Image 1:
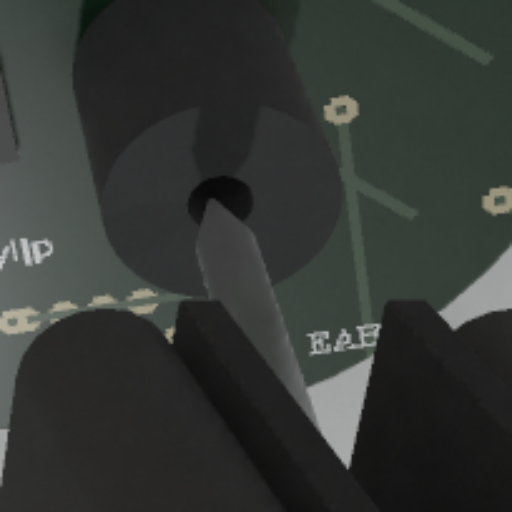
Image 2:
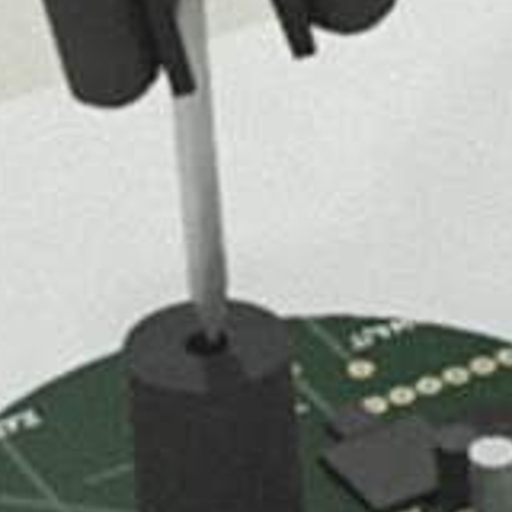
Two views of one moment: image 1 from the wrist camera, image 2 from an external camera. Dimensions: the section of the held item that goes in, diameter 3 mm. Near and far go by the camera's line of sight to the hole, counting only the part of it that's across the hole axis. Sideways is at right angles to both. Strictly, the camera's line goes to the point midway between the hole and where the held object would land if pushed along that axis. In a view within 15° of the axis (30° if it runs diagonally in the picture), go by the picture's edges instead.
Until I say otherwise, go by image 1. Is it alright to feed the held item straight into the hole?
Yes. It's lined up and straight, so guide it straight in.
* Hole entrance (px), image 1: (220,203)
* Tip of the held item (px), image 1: (212,202)
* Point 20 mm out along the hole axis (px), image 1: (291,424)
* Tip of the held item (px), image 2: (213,341)
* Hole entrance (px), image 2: (206,343)
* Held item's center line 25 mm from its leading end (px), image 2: (185,28)
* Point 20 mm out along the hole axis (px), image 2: (184,95)
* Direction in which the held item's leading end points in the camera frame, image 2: [0.08, 0.95, 0.31]
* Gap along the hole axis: 0 mm
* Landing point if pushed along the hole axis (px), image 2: (213,343)
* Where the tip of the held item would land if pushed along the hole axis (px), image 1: (211,200)
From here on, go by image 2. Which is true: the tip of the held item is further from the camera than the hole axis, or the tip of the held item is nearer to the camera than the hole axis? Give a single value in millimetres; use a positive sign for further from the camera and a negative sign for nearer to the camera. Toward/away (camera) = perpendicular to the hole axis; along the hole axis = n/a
0
